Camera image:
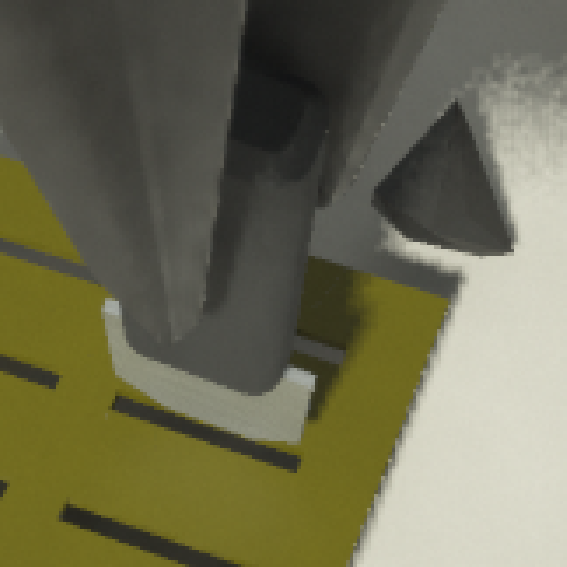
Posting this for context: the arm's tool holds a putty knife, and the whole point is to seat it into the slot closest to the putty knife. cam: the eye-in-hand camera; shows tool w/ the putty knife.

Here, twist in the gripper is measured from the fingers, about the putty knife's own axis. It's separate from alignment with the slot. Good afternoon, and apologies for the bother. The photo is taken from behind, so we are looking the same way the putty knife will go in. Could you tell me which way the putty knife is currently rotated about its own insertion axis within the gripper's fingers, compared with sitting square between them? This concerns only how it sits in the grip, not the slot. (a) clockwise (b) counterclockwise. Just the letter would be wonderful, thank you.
b

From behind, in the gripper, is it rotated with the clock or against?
against

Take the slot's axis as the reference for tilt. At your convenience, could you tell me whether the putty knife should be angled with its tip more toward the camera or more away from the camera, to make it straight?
Toward

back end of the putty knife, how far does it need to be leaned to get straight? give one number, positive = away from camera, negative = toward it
+12°

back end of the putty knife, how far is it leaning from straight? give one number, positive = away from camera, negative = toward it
-12°
